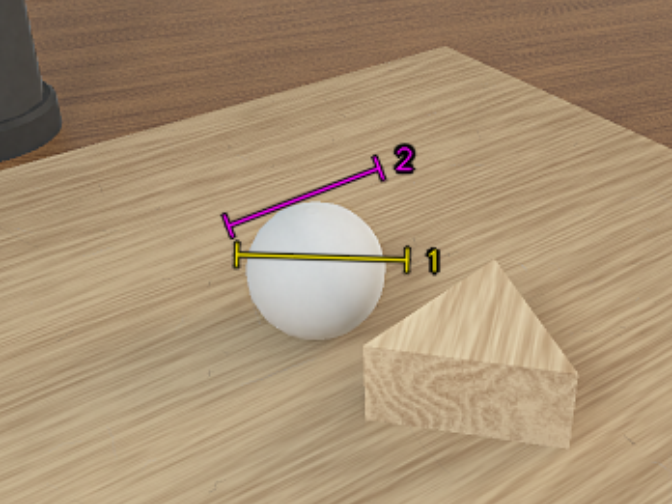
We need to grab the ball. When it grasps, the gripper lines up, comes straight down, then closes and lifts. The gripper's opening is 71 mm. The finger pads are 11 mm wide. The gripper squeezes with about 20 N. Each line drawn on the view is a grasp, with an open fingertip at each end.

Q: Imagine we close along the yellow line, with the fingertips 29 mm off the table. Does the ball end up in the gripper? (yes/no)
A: yes
